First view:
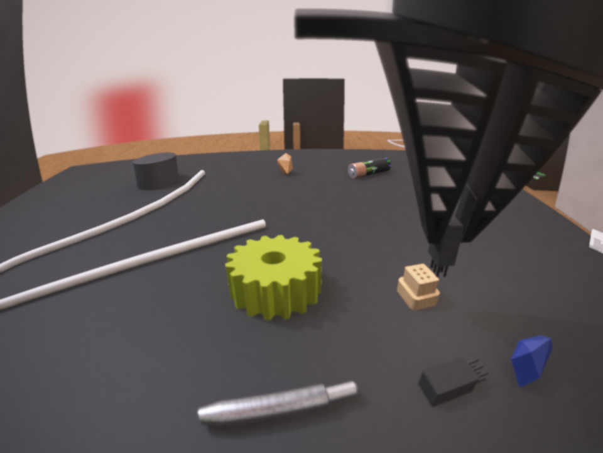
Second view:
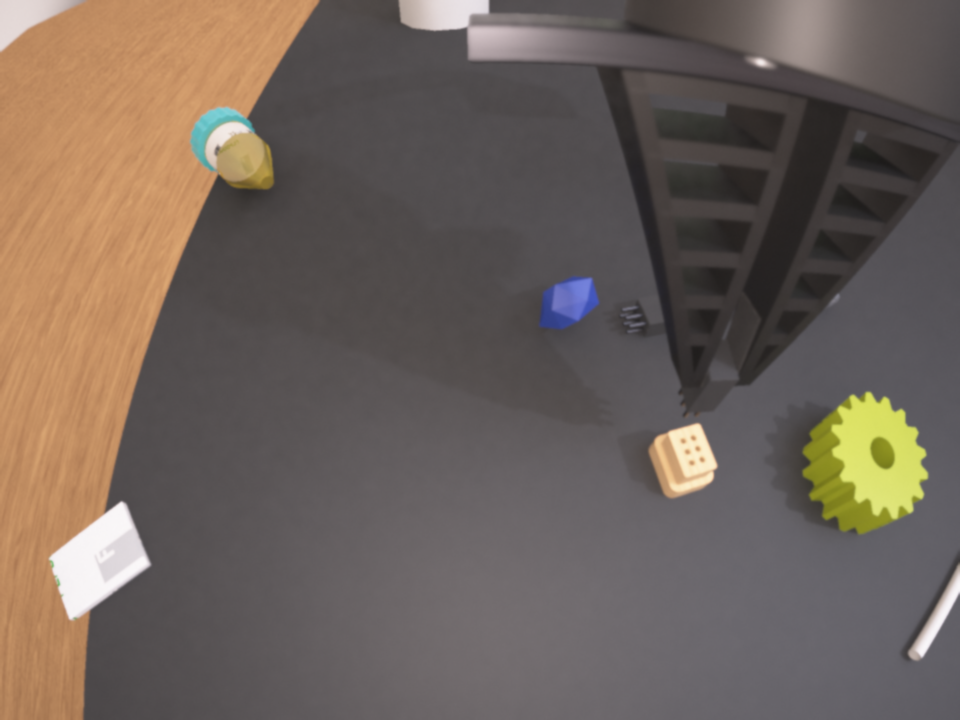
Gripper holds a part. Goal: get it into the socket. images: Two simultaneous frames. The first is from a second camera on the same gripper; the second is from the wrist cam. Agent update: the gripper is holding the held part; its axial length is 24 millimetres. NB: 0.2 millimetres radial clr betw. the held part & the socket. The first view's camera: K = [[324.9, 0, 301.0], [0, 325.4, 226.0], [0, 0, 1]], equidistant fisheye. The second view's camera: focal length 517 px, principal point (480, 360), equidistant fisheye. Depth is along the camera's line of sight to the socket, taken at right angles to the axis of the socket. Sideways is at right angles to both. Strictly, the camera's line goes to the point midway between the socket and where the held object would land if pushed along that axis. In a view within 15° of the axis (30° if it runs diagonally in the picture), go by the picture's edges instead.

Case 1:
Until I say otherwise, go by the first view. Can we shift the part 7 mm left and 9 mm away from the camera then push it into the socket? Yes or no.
No. Turn the part 12° counterclockwise, as seen from its tail end. Then make that move, and push it straight in.
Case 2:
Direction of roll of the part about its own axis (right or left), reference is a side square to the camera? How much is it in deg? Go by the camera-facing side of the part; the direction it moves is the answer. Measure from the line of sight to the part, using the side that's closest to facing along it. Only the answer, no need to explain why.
Right, 29°
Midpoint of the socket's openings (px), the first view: (421, 273)
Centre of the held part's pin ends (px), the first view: (437, 271)
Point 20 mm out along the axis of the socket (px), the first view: (429, 235)
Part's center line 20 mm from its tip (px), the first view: (447, 229)
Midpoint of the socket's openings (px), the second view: (692, 449)
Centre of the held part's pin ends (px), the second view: (688, 404)
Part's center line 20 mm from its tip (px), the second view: (713, 368)
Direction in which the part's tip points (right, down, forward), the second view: [0.02, 0.52, 0.86]
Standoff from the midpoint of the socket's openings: 8 mm
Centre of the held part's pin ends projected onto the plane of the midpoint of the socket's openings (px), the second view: (679, 416)
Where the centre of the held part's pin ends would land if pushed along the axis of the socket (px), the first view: (434, 286)
